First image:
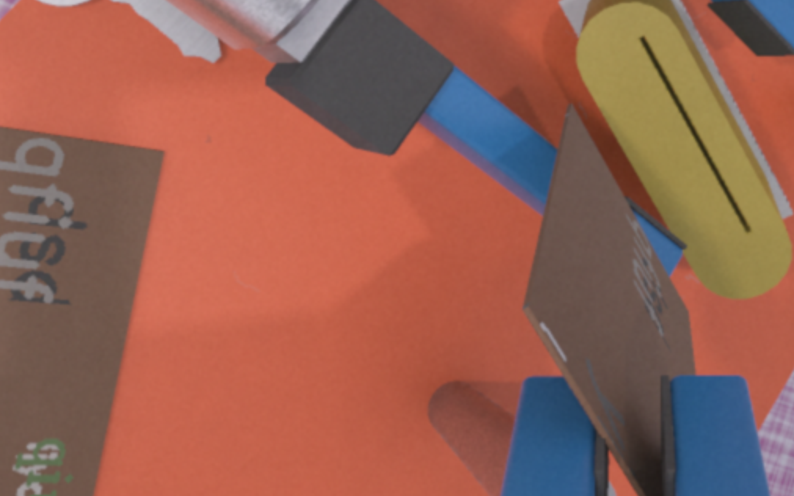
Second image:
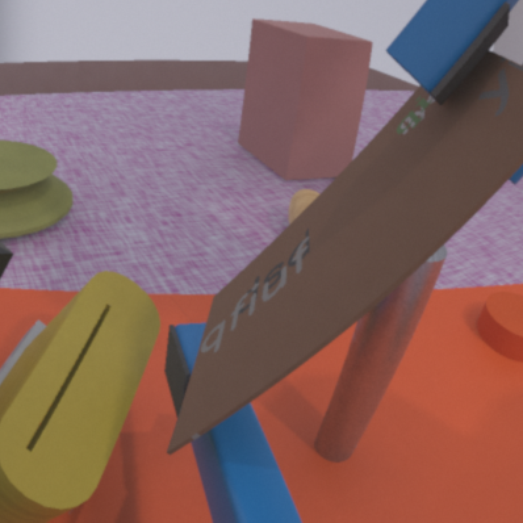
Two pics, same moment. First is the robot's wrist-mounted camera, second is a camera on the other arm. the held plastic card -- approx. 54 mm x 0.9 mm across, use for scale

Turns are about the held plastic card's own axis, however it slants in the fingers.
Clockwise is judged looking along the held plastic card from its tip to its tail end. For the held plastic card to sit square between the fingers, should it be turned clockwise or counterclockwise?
counterclockwise
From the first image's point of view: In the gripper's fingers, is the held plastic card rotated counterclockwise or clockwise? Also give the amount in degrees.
27.2° counterclockwise
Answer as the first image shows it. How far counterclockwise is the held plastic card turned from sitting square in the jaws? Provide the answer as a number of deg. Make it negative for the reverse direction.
27.2
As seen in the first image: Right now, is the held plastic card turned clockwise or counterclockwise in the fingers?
counterclockwise
